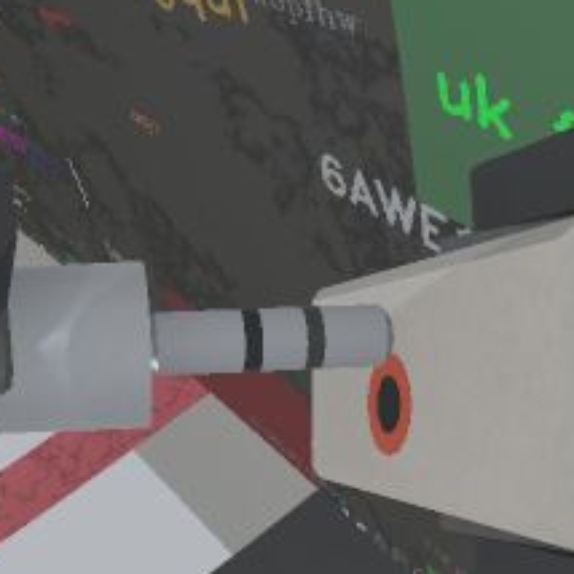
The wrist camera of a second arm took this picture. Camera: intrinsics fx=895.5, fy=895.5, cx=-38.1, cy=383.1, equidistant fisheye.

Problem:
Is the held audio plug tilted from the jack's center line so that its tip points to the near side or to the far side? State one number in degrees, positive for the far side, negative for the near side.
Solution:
-7
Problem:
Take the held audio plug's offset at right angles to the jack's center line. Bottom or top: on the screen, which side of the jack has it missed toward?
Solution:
top
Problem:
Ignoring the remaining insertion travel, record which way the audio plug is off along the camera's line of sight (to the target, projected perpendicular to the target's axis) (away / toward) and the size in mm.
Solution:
Toward, 8 mm
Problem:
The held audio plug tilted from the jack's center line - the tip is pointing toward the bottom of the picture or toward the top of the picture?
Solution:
Up
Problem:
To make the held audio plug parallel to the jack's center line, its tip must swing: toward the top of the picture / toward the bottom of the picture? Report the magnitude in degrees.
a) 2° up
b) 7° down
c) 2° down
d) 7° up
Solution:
c
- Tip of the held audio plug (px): [386, 335]
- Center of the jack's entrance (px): [388, 404]
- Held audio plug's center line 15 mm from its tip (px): [128, 345]
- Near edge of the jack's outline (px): [401, 405]
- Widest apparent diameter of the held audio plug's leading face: 43 px
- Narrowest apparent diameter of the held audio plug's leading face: 13 px
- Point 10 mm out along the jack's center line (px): [248, 404]
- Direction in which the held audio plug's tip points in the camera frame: [0.99, -0.04, -0.15]
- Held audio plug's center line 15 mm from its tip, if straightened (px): [130, 332]
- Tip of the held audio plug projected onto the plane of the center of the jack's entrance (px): [445, 336]
